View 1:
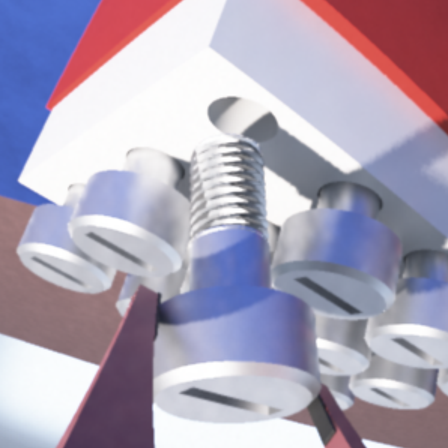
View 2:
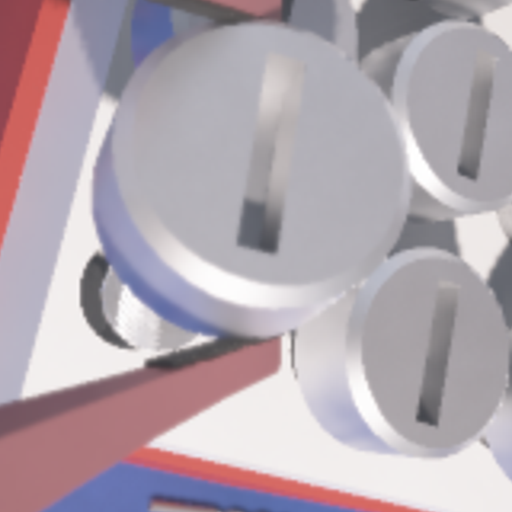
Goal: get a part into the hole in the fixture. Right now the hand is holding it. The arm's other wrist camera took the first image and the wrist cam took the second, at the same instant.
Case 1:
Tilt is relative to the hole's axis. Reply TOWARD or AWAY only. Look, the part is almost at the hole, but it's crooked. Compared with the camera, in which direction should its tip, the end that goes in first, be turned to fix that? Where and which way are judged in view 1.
TOWARD
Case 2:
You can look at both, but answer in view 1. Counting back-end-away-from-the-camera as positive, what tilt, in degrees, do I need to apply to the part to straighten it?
9 degrees
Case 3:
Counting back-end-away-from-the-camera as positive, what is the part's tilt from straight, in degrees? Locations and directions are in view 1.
-9 degrees
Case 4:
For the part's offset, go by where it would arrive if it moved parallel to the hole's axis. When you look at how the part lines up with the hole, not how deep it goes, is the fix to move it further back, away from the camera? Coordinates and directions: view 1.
Yes
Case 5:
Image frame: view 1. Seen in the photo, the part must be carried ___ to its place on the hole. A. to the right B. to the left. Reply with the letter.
A
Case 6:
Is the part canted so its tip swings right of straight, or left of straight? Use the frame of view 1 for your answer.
Left
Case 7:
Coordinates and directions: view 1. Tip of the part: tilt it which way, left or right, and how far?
15° to the right
